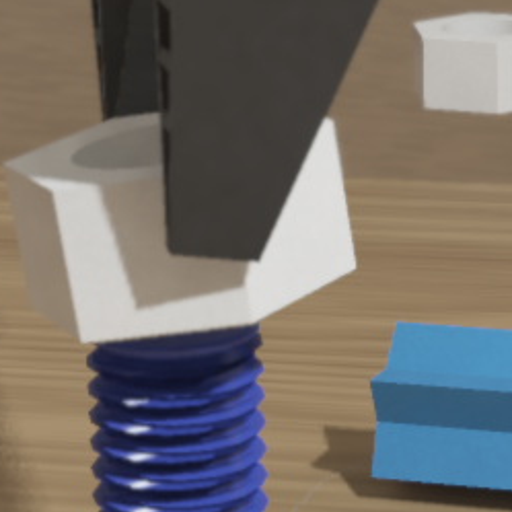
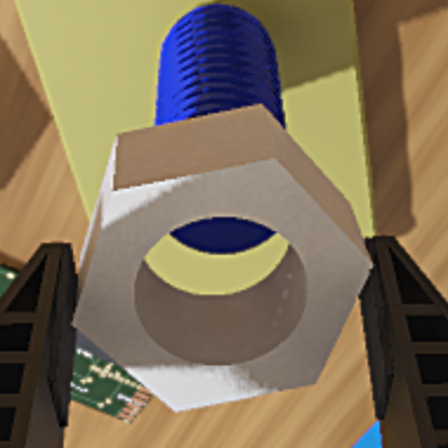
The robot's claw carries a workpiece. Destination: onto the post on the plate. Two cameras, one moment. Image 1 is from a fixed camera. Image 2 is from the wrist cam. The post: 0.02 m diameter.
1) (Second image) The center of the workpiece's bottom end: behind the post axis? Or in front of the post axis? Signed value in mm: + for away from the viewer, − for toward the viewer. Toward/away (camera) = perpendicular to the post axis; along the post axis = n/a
+2.1
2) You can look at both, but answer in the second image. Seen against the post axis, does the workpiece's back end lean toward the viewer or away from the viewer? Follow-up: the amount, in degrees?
7° toward
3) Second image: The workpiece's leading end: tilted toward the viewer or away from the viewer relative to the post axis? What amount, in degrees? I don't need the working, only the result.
7° away
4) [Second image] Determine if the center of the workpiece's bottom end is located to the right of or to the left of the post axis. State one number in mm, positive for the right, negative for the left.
-1.2
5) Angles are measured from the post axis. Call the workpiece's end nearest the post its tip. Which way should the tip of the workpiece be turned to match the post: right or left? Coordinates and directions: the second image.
Right
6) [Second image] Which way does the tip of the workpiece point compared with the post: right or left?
Left
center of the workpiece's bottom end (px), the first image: [192, 290]
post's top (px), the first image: [173, 320]
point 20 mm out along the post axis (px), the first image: [165, 145]
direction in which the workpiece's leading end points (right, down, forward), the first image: [0.16, 0.96, 0.24]
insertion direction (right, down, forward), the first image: [0.03, 0.97, 0.25]
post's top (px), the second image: [222, 200]
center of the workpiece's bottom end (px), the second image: [214, 228]
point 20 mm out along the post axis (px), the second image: [225, 292]
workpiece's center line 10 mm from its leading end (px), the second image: [218, 265]
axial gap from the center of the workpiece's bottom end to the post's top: 3.6 mm
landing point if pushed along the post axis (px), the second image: [214, 213]
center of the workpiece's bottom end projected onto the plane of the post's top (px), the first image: [193, 321]
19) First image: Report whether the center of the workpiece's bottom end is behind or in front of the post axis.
in front
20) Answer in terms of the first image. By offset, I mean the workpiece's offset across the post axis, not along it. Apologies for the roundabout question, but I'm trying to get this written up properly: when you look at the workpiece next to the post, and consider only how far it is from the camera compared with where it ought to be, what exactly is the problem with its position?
It's too close to the camera
